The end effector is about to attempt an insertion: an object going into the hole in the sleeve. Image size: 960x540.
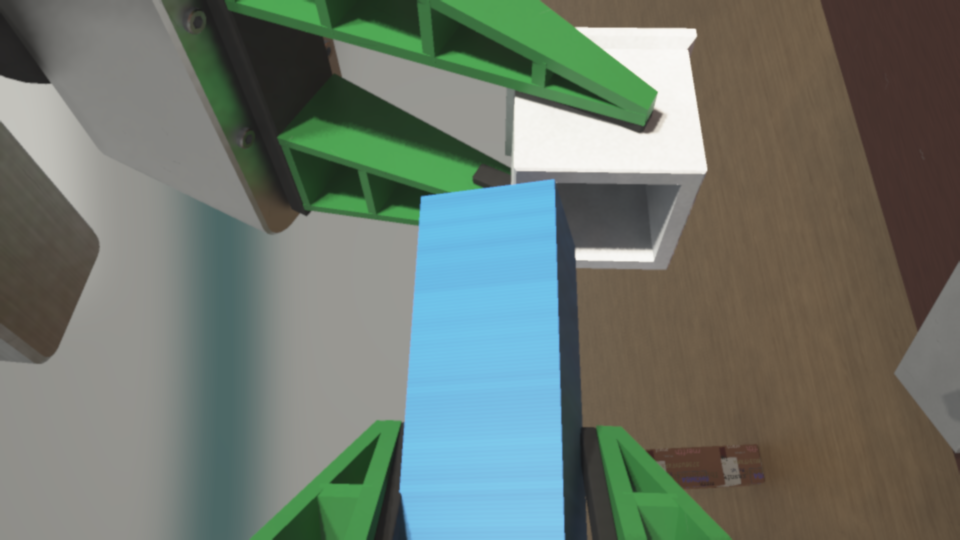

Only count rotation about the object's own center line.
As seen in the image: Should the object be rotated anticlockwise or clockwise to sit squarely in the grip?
Clockwise
